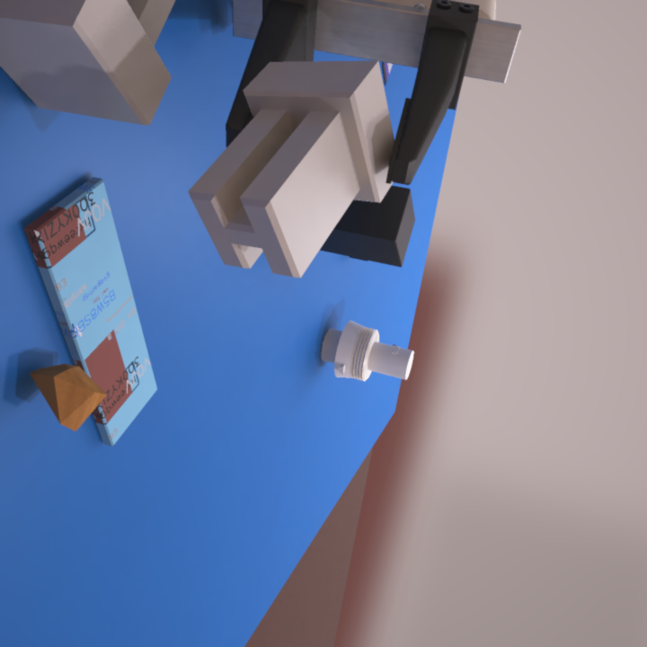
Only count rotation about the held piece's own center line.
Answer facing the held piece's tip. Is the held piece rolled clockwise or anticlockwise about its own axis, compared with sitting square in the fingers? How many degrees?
Anticlockwise, 19°
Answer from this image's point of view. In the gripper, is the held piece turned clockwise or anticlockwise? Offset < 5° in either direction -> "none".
Anticlockwise
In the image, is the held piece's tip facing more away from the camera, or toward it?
Toward
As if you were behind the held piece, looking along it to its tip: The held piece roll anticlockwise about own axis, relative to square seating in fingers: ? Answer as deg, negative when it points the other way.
-19
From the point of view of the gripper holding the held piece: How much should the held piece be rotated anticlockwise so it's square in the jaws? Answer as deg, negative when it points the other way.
+19
